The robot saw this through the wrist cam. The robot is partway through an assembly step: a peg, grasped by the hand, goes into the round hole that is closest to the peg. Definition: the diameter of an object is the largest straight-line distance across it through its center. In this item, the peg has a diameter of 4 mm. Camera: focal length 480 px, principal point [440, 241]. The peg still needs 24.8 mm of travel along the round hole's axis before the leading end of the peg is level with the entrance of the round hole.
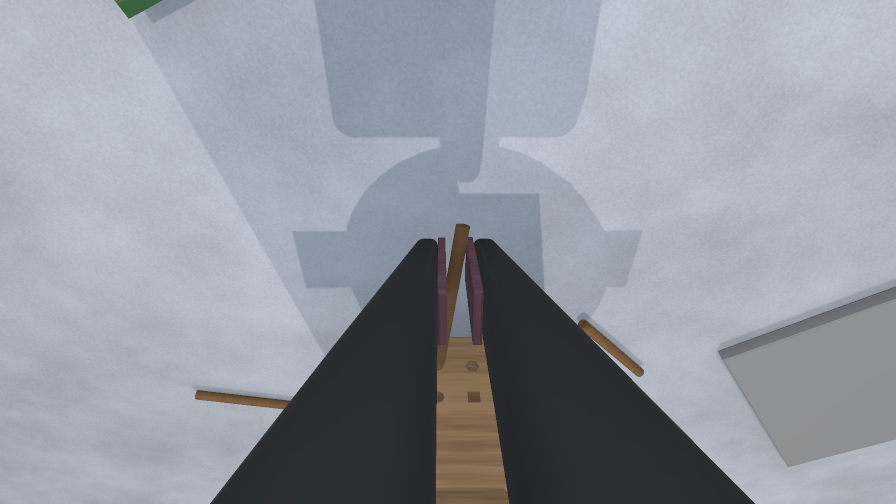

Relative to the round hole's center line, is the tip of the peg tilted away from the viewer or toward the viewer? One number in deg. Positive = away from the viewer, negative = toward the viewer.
-21
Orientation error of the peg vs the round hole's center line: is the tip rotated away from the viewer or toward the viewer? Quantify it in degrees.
Toward, 21°
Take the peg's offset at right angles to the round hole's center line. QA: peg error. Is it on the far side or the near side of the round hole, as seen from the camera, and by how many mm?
Near side, 3 mm
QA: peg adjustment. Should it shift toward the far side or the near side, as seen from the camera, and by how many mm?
Far side, 3 mm
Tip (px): [438, 361]
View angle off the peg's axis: 58°
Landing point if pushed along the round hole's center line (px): [438, 405]
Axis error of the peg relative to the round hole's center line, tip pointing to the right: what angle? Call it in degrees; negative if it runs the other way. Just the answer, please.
-9
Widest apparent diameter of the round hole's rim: 12 px
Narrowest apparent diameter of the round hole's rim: 11 px
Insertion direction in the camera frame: [0.00, 0.77, 0.64]
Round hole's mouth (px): [438, 396]
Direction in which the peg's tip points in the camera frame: [-0.15, 0.94, 0.31]
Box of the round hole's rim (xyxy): [431, 391, 444, 402]
